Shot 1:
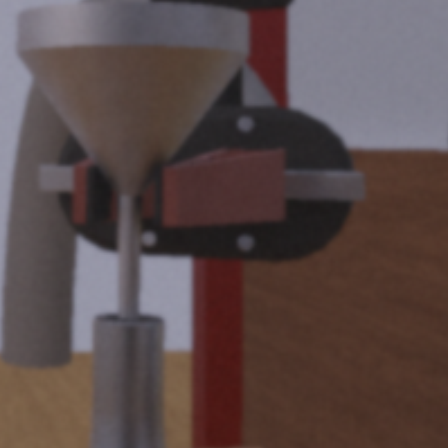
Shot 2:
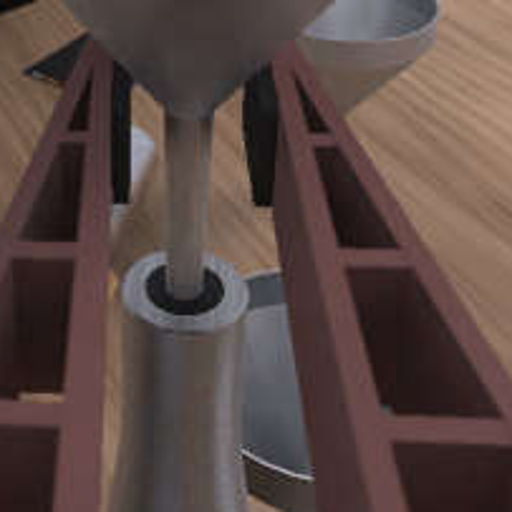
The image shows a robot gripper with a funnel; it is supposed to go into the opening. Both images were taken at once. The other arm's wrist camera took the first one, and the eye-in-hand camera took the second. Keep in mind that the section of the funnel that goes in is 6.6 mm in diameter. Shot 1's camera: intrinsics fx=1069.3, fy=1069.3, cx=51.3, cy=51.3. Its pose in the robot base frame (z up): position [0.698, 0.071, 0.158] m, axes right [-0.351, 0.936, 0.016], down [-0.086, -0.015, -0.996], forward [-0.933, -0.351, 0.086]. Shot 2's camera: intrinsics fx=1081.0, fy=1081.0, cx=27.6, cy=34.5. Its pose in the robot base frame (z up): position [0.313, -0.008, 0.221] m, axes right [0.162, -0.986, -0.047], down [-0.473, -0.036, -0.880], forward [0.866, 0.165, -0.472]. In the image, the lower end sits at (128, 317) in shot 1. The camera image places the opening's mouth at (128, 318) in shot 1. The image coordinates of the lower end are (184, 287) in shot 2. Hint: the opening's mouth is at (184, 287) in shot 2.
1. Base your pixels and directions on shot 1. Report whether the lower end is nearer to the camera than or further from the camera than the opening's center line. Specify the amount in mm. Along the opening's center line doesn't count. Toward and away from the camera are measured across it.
0 mm
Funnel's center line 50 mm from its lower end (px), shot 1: (130, 118)
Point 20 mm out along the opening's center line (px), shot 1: (129, 237)
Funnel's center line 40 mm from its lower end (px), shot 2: (190, 43)
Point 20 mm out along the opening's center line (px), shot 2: (187, 174)
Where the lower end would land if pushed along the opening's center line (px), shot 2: (184, 287)
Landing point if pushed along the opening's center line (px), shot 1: (128, 318)
